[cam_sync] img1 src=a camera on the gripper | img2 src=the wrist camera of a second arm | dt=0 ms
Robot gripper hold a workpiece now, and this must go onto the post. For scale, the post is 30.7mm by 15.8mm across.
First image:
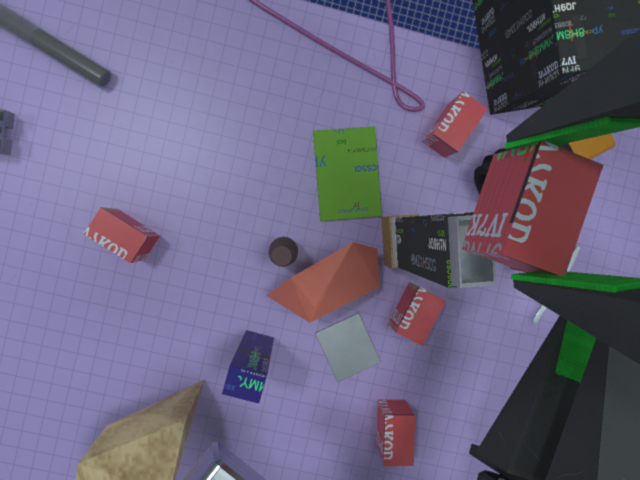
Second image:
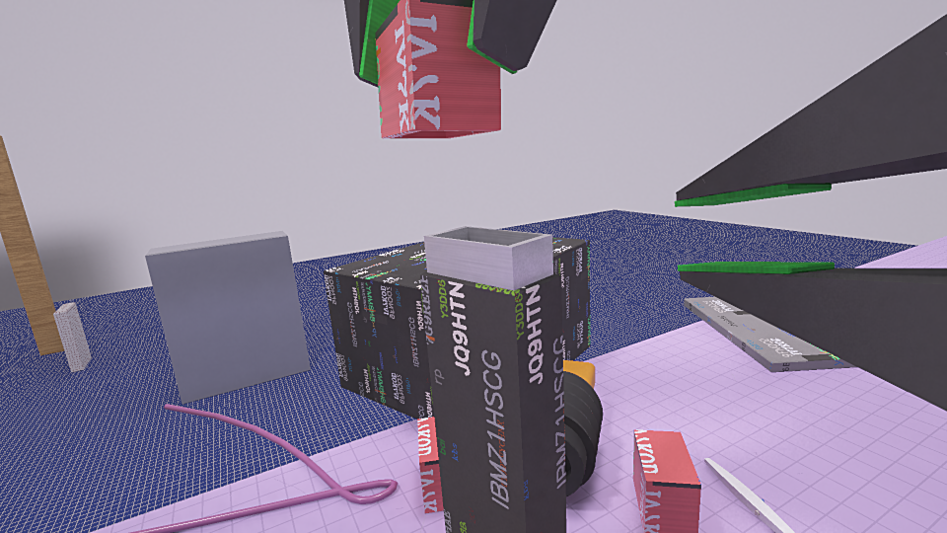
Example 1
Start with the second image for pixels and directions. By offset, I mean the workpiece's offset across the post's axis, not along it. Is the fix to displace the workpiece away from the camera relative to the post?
No
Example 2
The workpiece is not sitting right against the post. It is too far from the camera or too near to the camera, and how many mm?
Too far from the camera, by 11.4 mm.
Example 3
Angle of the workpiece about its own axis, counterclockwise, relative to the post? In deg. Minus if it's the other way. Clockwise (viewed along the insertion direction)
-23
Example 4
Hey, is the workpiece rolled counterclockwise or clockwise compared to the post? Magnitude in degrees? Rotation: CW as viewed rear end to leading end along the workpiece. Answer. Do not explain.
Clockwise, 23°
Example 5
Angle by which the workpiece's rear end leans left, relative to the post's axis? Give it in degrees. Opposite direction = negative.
-3
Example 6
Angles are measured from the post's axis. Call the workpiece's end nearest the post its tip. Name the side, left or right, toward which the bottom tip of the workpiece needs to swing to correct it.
right
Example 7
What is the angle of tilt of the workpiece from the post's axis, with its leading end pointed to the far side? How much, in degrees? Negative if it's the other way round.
-2
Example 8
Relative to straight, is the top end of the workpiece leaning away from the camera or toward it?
It leans 2 degrees away from the camera.
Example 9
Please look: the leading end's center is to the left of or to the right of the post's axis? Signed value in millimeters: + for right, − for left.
-11.2
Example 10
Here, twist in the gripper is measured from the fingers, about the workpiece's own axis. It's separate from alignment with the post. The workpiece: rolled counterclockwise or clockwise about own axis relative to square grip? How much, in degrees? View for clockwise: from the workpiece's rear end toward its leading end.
Clockwise, 23°
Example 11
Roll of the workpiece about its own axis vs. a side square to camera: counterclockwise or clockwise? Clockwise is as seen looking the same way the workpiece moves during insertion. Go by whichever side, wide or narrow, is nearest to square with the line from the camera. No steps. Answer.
Counterclockwise
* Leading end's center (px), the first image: (503,211)
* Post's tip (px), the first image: (476,251)
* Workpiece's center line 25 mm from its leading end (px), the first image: (545,209)
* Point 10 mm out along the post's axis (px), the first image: (486,252)
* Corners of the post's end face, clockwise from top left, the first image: (456,216), (492,214), (496,285), (460,287)
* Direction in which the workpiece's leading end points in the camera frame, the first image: [-0.11, -0.04, 0.99]
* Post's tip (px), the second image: (485,235)
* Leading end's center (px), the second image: (435,135)
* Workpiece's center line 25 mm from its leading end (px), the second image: (431,34)
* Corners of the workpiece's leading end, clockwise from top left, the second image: (381,138), (415,130), (501,130), (449,138)
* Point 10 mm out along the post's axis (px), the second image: (483,196)
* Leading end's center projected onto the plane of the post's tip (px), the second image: (443,230)
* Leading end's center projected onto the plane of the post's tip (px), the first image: (474,213)
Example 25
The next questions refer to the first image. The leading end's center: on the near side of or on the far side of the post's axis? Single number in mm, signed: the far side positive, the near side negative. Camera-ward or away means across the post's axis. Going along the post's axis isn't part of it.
-1.8
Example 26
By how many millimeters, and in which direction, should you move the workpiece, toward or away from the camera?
1.8 mm away from the camera
